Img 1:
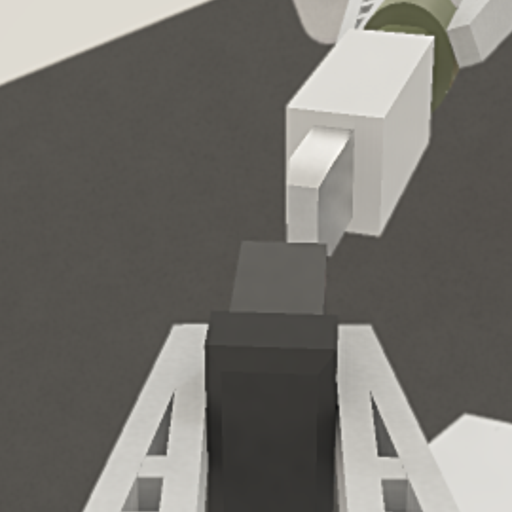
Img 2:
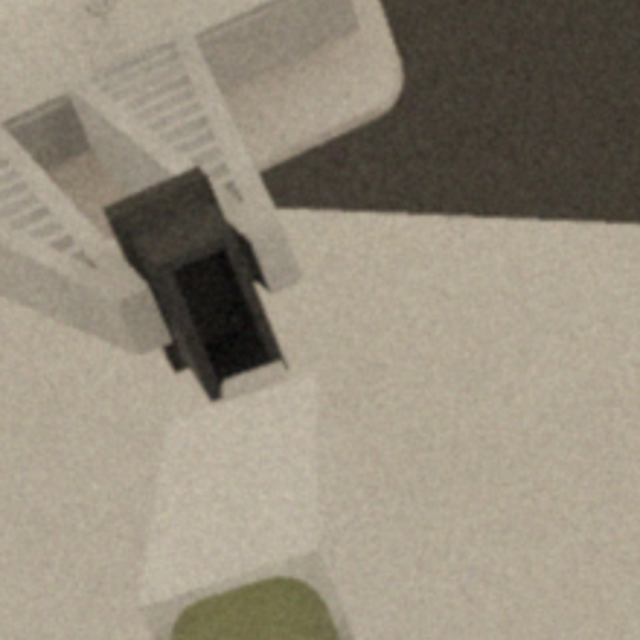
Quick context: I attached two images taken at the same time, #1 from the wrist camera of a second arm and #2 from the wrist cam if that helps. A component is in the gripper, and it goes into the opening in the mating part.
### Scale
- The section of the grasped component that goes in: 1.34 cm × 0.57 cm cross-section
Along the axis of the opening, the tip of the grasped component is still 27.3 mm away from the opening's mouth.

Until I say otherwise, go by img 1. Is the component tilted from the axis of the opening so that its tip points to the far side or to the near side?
Far side

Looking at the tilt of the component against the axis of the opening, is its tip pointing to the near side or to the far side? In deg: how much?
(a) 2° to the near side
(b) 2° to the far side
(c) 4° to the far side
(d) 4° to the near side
b

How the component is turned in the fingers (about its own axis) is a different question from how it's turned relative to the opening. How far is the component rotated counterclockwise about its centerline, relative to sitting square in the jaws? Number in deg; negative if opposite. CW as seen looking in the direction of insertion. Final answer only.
+22

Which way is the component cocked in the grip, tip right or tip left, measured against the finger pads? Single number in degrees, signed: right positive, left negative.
0

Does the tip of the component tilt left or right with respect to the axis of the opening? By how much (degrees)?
Left, 14°

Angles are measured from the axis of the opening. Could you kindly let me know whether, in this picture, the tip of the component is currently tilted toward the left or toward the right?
The tip is tilted toward the left.

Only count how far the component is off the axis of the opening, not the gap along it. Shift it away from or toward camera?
Toward

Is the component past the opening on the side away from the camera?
Yes

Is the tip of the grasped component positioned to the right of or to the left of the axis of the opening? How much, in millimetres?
Right, 1.1 mm

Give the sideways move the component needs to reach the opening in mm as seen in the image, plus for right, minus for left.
-1.1 mm
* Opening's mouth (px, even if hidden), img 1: [284, 308]
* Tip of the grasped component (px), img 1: [302, 220]
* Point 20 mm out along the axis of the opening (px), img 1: [292, 228]
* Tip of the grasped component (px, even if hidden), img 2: [278, 419]
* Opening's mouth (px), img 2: [222, 317]
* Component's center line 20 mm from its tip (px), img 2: [276, 507]
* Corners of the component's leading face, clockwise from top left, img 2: [240, 381], [281, 366], [316, 456], [276, 470]
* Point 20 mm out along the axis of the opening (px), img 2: [262, 370]
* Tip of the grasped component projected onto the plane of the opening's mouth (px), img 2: [222, 341]
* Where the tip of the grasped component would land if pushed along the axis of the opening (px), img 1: [292, 328]
